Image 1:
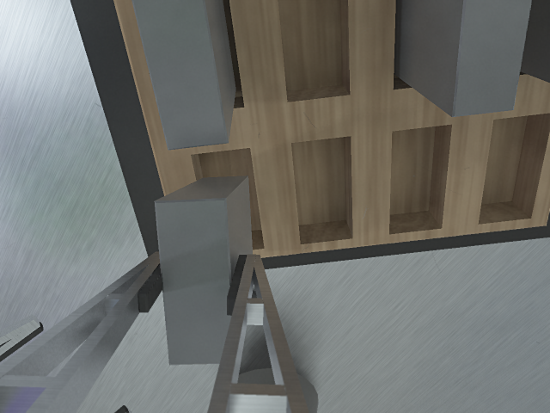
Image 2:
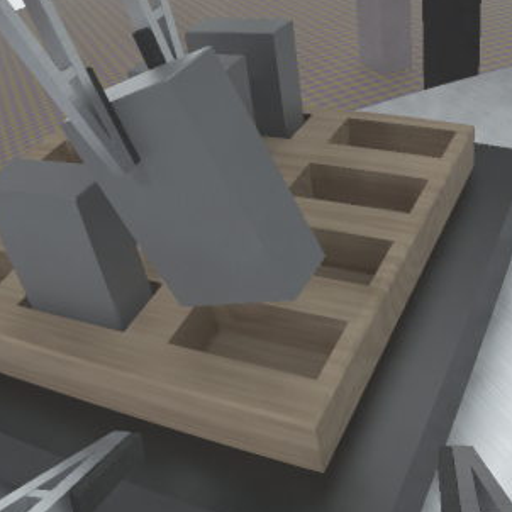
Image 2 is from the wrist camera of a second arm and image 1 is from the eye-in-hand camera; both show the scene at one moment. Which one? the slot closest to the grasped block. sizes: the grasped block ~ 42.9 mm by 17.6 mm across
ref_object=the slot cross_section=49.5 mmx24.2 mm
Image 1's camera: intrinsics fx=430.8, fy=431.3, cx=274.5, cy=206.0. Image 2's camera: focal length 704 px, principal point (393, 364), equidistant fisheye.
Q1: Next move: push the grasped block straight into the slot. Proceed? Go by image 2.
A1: Not yet. Swing the grasped block's rear end 17 degrees right and 11 degrees toward the camera, pivoting on its leading end. Twist it 4 degrees counterclockwise, as seen from its rear end. Then guide it straight in.
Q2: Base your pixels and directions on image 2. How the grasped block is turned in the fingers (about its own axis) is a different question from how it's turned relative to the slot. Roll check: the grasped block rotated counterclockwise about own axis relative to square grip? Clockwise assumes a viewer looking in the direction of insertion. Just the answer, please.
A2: Yes
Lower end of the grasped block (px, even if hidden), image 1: (229, 230)
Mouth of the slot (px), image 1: (229, 204)
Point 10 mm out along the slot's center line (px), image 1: (228, 216)
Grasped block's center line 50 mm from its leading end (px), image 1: (206, 268)
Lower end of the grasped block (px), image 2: (250, 283)
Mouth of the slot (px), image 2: (256, 332)
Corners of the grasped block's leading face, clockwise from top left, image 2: (214, 269), (323, 258), (295, 300), (184, 307)
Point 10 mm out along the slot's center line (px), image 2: (250, 307)
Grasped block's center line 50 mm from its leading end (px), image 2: (157, 132)
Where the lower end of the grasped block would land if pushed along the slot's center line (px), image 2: (261, 332)
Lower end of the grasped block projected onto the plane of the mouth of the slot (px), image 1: (231, 207)
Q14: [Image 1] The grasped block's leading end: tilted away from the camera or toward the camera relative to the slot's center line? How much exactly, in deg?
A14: Away, 19 degrees
